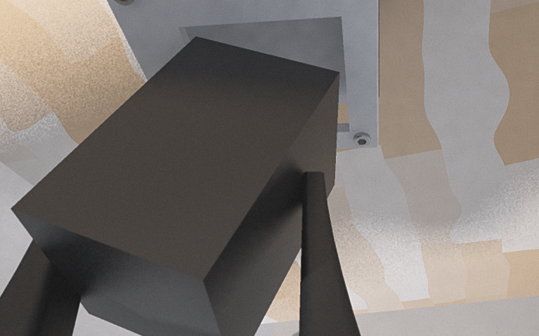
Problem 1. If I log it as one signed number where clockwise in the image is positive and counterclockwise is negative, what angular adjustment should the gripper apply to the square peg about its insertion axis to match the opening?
-5°
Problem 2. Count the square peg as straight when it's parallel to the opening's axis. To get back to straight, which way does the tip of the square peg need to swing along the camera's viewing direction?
Toward the camera
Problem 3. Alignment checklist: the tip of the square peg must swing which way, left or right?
left
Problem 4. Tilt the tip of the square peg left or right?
Left
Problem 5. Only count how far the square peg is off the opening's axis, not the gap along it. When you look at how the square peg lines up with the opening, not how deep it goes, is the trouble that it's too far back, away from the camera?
Yes
